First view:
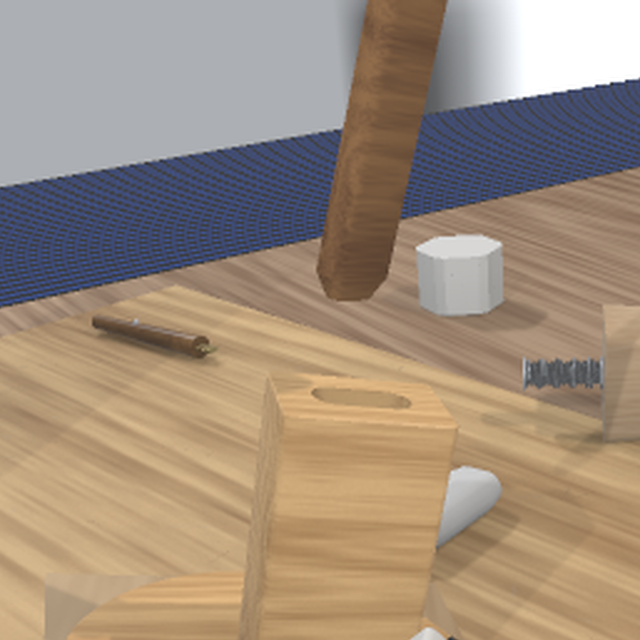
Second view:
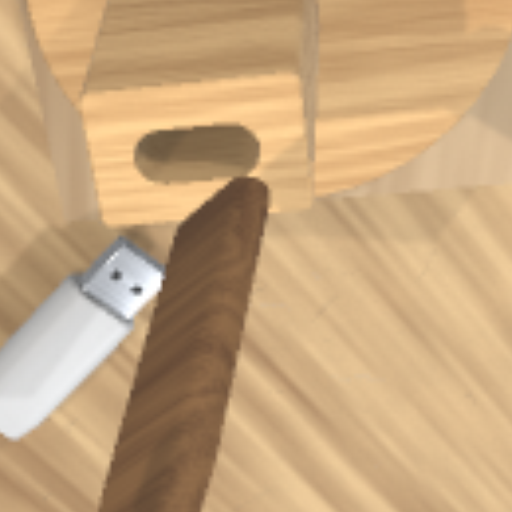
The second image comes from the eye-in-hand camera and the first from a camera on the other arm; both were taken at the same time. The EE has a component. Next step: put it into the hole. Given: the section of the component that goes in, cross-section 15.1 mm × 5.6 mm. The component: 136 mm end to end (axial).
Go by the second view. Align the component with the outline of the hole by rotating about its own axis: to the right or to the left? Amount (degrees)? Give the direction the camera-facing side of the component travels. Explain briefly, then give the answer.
Across its leading end, its midline runs from (217, 191) to (235, 209)
Matched to the hole, that would run from (224, 189) to (227, 211)
So it's rolled about 38° to the left
=> 38 degrees right
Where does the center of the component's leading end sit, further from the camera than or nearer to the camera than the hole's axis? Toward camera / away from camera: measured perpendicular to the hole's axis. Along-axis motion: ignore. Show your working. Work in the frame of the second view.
The second view: leading end at (226, 200), hole at (196, 154)
The first view: leading end at (347, 297), hole at (362, 398)
Let g be the gap along the axis, d the offset away from the second view's camera, and s the offset to the right in the second view
s ≈ 4.8 mm
In the second view it looks 5.2 mm out along the axis: 0.48 g + 0.87 d - 0.02 s = 5.2
In the first view it looks 15.7 mm out along the axis: 0.94 g + 0.33 d = 15.7
Solving: g = 18.1 mm, d = -3.9 mm
=> nearer
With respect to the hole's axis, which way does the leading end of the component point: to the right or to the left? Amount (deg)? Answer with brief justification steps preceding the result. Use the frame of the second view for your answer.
Leading end at (226, 200)
50 mm back along its center line: (166, 444)
If it were straight, that would be at (196, 440)
The difference has a component of 29.8 px to the left
At about 9.33 px/mm, that's 29.8 / 9.33 = 3.2 mm
Its back end leans asin(3.2 / 50) = 4° that way, so its leading end points to the right
=> 4 degrees right
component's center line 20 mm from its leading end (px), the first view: (372, 173)
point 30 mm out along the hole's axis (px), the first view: (387, 224)
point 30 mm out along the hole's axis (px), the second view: (178, 271)
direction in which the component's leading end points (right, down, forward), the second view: [0.18, -0.66, 0.73]
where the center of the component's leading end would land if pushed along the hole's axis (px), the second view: (234, 133)
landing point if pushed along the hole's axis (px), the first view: (333, 401)
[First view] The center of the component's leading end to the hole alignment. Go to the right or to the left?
right
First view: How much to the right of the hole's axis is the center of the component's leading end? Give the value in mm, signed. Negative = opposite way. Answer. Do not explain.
-4.8
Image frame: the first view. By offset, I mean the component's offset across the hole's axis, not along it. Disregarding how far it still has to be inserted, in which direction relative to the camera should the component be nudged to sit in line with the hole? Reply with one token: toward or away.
away
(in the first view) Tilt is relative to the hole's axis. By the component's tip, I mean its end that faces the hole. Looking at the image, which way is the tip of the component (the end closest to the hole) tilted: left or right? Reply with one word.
left
